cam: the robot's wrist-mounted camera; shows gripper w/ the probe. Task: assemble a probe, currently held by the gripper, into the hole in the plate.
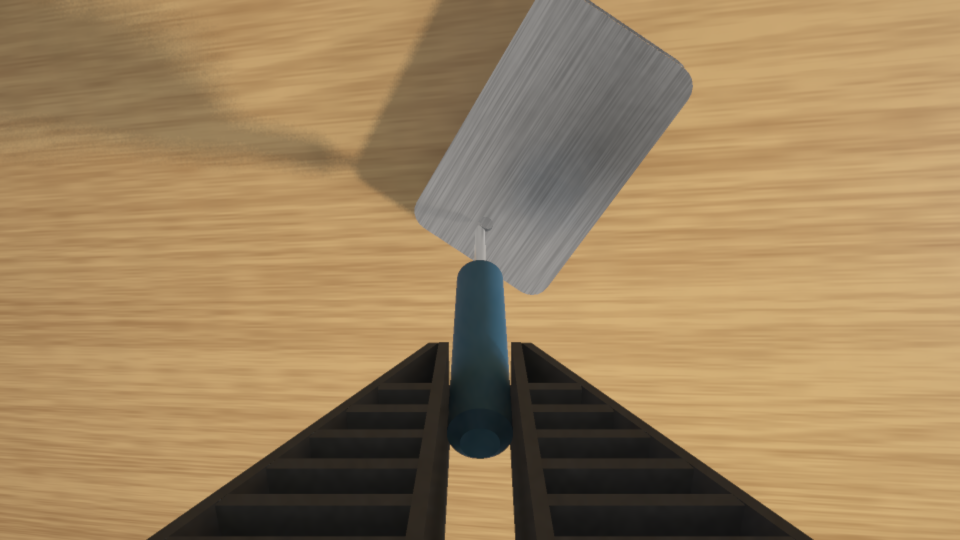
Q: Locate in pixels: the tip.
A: (480, 225)
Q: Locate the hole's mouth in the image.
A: (485, 224)
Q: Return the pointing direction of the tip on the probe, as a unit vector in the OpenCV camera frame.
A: [0.00, -0.47, 0.88]
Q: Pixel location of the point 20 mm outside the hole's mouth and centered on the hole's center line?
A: (467, 251)
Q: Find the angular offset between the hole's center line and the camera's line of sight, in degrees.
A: 22
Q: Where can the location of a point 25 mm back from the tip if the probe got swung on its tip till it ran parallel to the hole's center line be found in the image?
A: (455, 262)
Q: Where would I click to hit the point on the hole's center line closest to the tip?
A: (483, 226)
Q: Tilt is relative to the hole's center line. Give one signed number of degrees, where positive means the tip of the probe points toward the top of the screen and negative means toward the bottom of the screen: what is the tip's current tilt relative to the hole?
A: 5
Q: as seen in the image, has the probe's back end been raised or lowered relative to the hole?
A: it's been lowered.
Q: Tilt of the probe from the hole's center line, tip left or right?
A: Left
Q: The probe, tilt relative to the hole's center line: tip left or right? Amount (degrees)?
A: 12° left
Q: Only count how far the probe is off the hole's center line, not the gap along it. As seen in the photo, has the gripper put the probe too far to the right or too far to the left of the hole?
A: It has put it too far to the left.
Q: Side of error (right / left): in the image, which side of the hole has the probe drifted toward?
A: Left
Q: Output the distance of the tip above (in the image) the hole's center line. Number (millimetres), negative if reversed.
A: 0.2
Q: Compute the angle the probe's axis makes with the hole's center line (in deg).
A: 13
